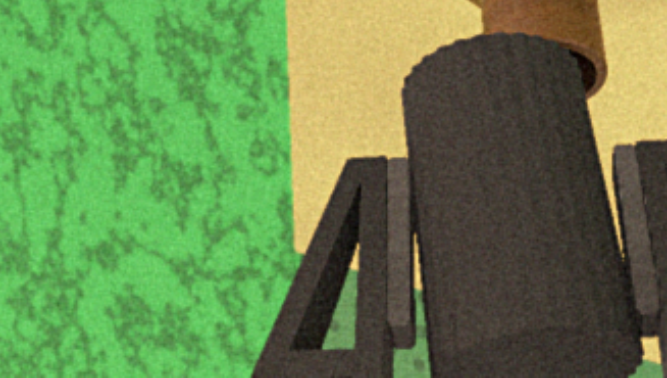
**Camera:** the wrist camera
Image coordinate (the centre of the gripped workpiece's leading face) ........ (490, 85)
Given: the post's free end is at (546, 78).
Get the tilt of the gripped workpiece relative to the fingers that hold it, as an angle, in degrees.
6°
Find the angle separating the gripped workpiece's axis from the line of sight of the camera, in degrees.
57°
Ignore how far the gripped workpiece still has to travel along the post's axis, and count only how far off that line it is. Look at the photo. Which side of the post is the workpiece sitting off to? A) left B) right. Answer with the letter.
A
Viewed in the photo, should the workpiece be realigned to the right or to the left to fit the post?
Right
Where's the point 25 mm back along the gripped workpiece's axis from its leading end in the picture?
(530, 324)
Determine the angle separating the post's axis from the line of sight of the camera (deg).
54°
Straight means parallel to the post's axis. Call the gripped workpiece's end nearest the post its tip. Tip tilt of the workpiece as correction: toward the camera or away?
As correction, the tip should be tilted 3° away from the camera.
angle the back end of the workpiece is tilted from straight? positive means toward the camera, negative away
-3°
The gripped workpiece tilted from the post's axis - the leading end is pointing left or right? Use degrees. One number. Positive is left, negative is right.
+5
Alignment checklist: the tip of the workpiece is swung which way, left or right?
left
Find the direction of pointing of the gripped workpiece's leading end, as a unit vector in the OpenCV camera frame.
[-0.09, -0.73, 0.68]
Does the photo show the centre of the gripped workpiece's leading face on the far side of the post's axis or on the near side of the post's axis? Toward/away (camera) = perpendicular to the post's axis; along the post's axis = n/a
Near side
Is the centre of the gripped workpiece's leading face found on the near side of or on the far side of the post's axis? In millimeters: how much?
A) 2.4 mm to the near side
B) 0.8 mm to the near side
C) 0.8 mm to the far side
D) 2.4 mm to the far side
B
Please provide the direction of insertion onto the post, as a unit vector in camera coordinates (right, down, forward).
[0.00, -0.70, 0.71]
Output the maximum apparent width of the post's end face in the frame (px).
123 px
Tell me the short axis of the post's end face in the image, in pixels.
73 px
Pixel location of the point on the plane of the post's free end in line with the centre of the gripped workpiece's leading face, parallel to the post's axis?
(489, 77)
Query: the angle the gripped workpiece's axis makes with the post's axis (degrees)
6°
